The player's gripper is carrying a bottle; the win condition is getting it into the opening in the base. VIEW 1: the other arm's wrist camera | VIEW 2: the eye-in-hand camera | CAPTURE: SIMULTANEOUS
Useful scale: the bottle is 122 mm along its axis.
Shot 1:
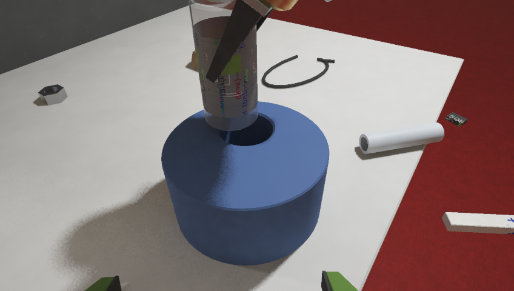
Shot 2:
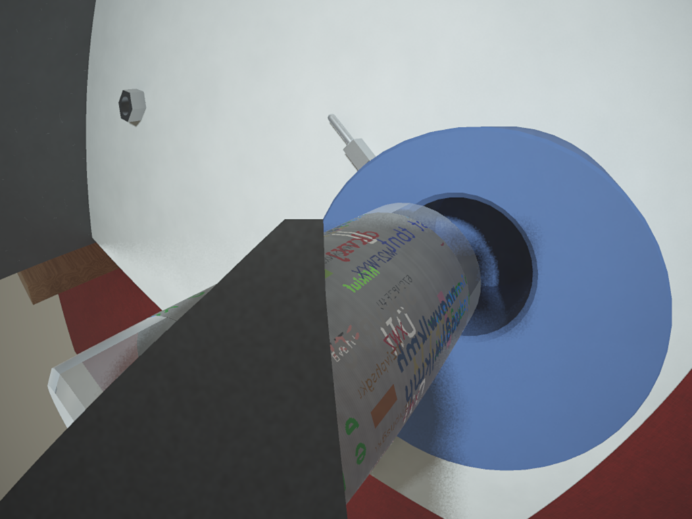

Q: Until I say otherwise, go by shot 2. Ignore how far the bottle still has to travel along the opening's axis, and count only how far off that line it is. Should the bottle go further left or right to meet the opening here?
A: right
